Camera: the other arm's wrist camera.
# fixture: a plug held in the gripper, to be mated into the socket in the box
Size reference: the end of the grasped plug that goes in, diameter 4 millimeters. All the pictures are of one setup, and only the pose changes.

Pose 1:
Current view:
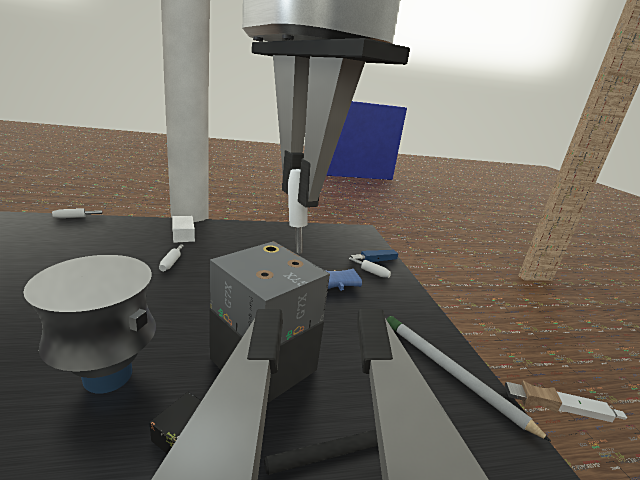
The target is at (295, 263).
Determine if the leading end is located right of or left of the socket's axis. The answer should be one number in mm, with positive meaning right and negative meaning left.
2

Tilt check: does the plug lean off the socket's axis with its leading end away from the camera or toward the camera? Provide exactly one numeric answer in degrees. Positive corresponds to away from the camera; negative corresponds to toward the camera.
-3

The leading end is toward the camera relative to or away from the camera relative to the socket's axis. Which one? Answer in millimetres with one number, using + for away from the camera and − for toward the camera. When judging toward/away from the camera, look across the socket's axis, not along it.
-4
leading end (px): (299, 252)
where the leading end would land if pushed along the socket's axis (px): (297, 267)
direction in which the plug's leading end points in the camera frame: [0.01, 0.93, 0.37]

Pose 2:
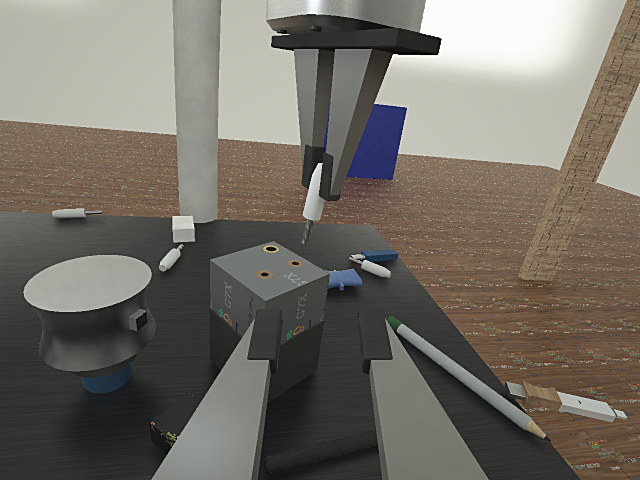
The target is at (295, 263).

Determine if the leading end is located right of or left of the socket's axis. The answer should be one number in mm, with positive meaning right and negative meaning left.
4

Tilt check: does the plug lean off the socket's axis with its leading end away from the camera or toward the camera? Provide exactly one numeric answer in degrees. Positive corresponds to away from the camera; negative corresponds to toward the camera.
1

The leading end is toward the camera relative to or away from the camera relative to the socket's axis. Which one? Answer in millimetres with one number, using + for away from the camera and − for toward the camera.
-1
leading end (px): (304, 243)
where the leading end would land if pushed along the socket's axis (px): (302, 265)
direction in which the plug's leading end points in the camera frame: [-0.24, 0.88, 0.42]

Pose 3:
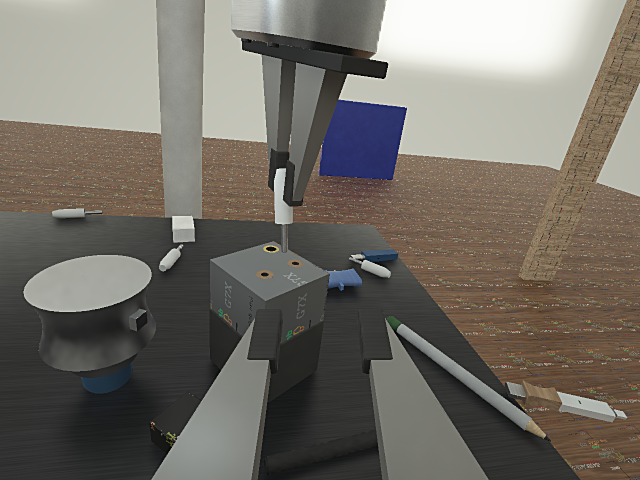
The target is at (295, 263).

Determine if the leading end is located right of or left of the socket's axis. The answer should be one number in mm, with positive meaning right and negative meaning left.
-7

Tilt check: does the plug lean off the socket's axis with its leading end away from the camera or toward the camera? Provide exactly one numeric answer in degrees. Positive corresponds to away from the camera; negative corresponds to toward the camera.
-10

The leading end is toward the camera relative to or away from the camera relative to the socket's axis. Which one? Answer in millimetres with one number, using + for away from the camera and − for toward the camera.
-1
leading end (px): (284, 251)
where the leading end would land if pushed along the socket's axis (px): (283, 263)
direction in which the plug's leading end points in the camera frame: [0.00, 0.97, 0.25]

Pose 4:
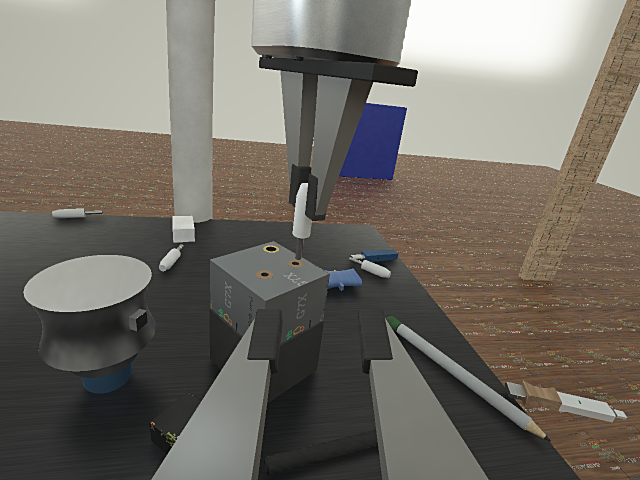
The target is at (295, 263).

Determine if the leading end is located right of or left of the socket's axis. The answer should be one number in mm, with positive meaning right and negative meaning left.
1

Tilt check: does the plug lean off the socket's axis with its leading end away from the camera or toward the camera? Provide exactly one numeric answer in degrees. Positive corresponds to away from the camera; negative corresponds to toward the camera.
7

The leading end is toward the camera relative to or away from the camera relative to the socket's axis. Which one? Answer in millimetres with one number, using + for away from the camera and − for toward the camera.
2
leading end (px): (298, 258)
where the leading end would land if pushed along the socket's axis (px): (297, 262)
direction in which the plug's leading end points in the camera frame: [-0.13, 0.85, 0.51]

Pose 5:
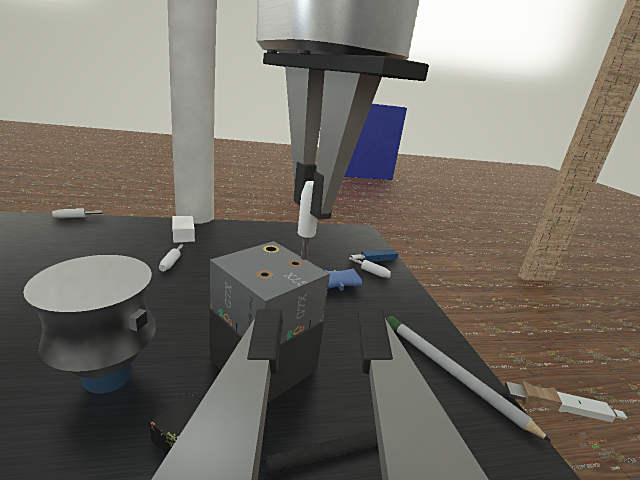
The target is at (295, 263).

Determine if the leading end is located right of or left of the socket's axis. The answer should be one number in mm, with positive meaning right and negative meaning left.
5

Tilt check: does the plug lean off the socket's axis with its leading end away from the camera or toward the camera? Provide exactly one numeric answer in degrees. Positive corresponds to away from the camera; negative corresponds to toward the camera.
6

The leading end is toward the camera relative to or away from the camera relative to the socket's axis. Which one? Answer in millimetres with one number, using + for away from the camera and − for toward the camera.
-2
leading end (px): (303, 258)
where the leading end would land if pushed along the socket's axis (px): (303, 265)
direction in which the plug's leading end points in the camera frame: [-0.11, 0.85, 0.51]

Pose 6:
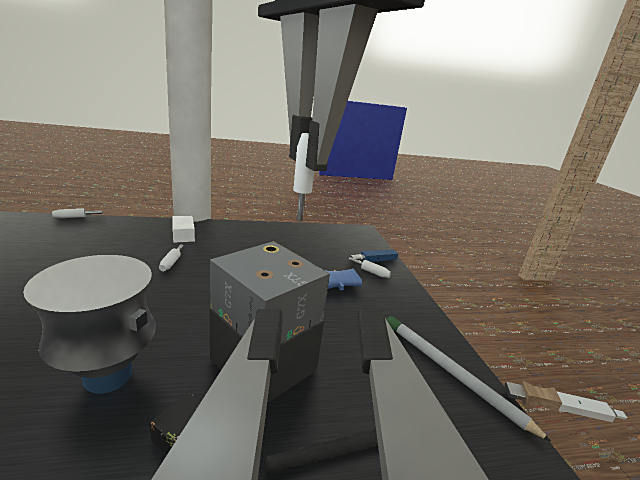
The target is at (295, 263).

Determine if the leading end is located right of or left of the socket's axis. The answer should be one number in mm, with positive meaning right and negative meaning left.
0

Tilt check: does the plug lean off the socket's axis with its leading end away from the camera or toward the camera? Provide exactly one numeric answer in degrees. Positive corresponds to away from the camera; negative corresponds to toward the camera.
0

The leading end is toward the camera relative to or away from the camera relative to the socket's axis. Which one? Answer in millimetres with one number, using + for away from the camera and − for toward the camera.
0
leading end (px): (299, 220)
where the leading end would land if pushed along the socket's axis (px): (295, 263)
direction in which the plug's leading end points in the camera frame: [-0.12, 0.91, 0.41]

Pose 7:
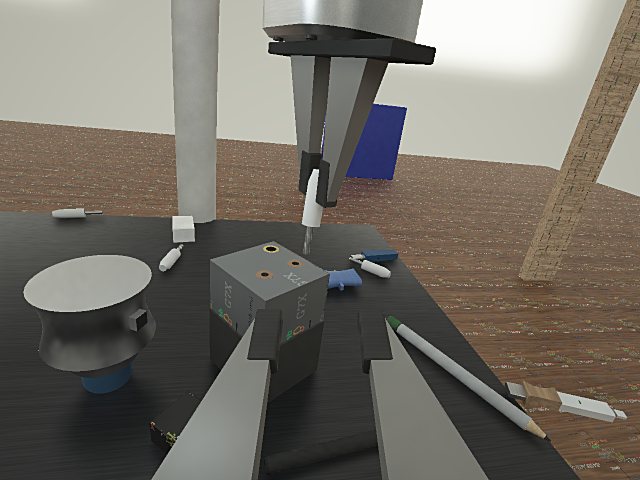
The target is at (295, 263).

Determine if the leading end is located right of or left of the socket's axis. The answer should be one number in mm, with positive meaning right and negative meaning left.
6

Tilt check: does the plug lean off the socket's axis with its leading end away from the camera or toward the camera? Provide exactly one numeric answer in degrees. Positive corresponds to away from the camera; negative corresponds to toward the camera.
-9

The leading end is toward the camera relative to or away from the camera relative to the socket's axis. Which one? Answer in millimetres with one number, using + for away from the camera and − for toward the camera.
-8
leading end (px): (305, 254)
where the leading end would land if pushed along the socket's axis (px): (303, 271)
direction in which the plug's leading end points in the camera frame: [-0.17, 0.95, 0.26]
